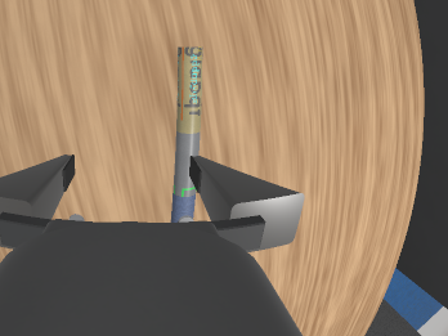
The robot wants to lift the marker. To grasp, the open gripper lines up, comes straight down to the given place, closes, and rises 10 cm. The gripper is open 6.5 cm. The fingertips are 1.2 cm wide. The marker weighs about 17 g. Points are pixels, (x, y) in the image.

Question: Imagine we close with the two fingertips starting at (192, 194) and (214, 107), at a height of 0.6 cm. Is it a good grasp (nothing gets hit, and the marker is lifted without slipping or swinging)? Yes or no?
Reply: No
